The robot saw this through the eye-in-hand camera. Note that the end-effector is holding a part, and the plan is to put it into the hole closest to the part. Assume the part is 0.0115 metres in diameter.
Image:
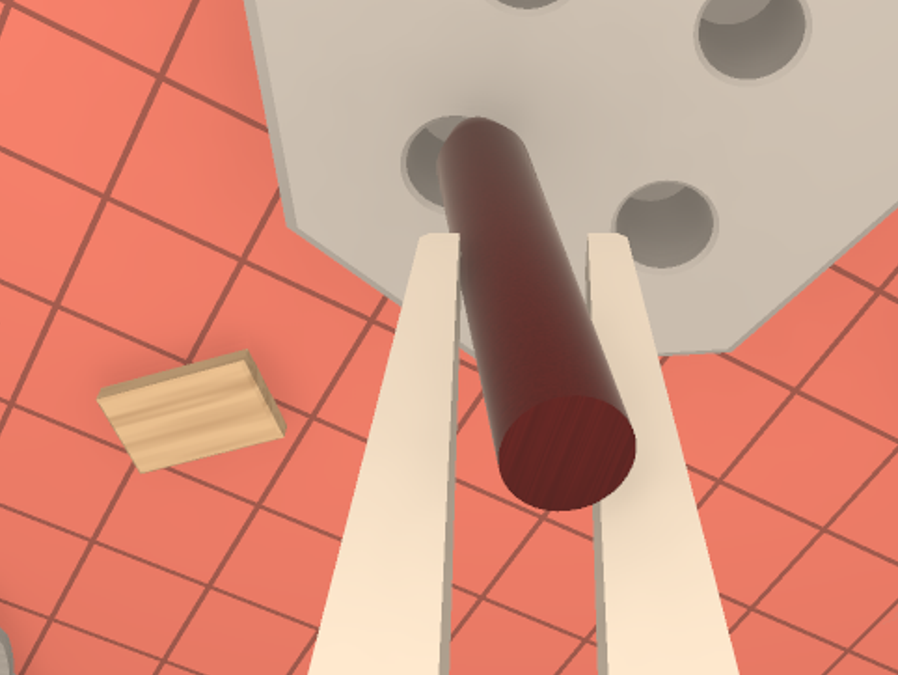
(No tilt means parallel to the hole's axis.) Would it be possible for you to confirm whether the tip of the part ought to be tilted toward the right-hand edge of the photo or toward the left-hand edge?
It ought to be tilted toward the right-hand edge.
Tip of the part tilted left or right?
Left
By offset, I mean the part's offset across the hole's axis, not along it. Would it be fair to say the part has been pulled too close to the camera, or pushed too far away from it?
pulled
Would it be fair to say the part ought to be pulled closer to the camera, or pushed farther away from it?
pushed
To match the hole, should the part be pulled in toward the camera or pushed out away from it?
Pushed out
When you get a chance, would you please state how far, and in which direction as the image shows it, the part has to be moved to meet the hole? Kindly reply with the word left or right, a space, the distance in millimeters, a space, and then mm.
left 2.4 mm
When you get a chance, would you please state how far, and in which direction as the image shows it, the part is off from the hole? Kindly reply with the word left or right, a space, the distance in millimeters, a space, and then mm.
right 2.4 mm
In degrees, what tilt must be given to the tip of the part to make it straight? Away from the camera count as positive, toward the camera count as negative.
-4°
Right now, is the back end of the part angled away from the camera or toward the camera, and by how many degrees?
Toward the camera, 4 degrees
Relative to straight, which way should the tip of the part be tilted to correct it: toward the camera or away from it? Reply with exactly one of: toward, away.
toward
